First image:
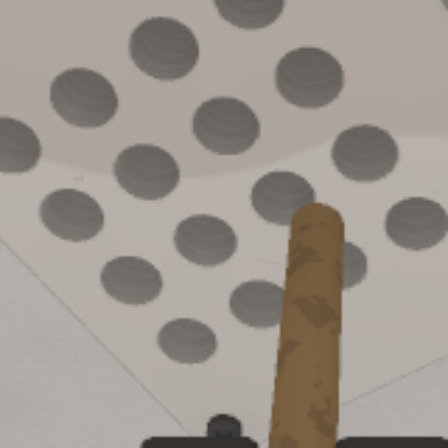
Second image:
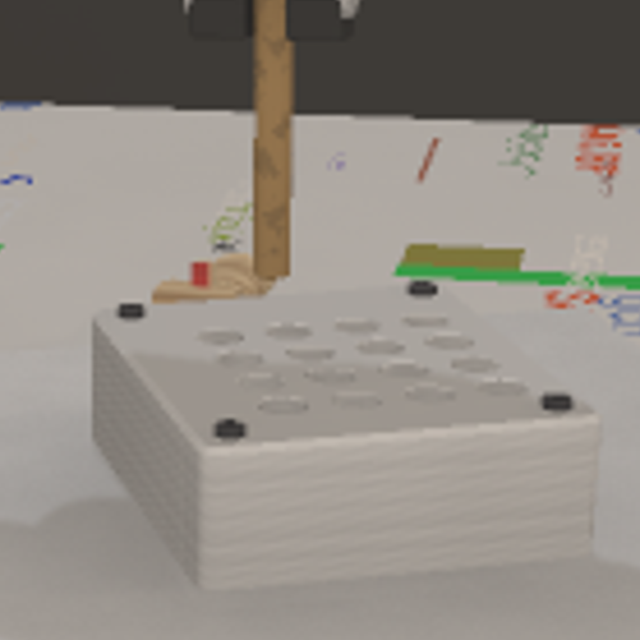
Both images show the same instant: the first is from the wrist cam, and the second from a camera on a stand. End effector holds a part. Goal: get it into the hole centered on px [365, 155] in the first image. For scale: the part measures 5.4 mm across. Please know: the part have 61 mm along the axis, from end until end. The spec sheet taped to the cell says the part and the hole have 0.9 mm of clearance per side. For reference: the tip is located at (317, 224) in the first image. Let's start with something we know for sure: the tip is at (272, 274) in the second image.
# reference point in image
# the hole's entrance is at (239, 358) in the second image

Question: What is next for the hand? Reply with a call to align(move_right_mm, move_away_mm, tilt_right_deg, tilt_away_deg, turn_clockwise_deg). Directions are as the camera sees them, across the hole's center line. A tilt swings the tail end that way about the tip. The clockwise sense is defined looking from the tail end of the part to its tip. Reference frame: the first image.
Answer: align(4.6, -0.1, 0, 2, 0)
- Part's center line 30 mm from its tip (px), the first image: (303, 430)
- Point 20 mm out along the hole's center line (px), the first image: (362, 264)
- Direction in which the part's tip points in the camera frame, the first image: [0.02, -0.52, 0.85]
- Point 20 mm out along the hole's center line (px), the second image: (243, 229)
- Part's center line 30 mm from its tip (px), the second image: (273, 74)
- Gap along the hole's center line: 13.5 mm
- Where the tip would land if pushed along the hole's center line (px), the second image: (269, 361)
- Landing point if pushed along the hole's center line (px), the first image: (323, 154)

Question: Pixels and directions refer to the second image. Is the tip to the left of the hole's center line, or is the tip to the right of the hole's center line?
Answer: Right
